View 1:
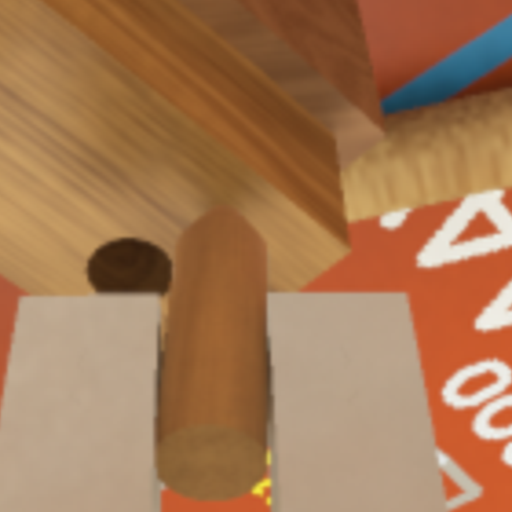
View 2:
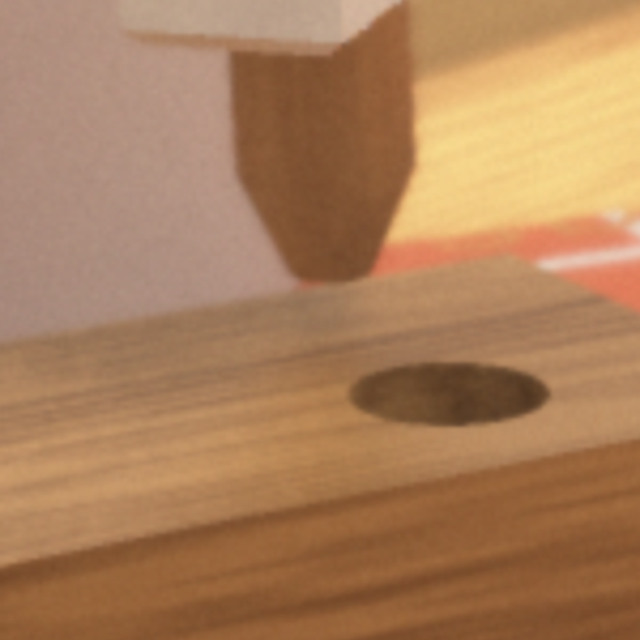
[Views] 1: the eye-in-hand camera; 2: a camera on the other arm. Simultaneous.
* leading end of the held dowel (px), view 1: [223, 222]
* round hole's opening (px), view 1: [130, 272]
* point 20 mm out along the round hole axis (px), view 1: [117, 400]
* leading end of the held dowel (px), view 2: [331, 270]
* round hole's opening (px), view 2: [448, 393]
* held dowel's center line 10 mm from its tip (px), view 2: [321, 88]
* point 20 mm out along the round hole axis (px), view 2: [442, 3]
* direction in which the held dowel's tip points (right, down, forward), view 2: [0.08, 0.96, 0.27]
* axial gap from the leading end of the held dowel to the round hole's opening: 0.27 cm
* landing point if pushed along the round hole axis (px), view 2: [332, 319]
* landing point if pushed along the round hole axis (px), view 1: [223, 207]

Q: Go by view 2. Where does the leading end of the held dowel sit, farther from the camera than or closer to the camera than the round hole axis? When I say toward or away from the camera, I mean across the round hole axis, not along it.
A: farther

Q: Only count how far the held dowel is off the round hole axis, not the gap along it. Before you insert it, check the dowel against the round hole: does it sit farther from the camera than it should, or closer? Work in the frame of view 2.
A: Farther

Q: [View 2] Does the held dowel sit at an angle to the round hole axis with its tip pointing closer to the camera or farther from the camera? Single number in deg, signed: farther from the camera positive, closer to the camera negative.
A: +1

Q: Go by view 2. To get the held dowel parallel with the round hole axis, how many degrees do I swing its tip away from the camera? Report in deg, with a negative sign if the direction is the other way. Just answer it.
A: -1
